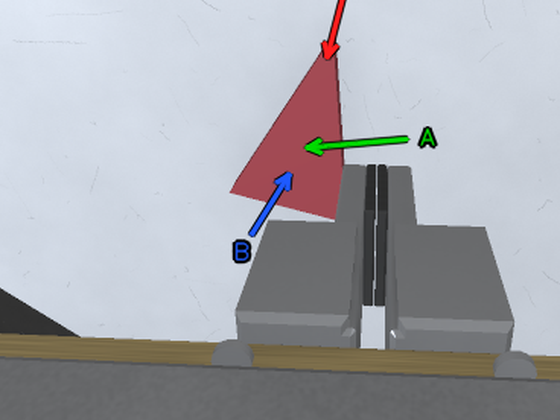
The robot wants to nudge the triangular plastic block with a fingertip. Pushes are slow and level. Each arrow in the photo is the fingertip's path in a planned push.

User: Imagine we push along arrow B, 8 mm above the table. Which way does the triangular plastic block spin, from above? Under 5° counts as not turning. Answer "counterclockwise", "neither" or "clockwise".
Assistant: neither
